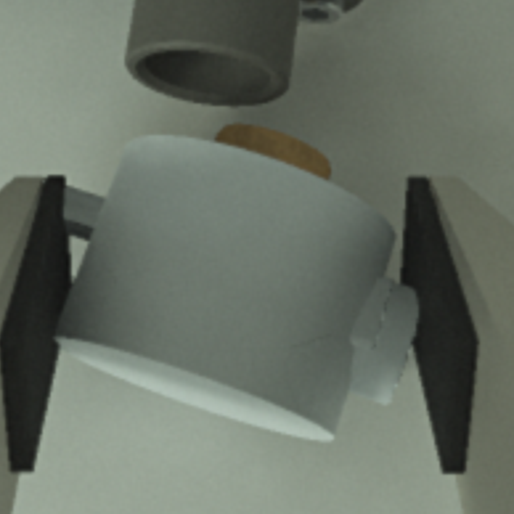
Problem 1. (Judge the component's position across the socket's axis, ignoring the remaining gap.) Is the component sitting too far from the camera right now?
Yes

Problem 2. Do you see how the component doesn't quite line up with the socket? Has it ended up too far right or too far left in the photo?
It's ended up too far right.

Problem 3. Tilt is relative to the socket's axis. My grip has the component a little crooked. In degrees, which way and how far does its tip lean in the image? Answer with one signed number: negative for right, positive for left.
-11.1°
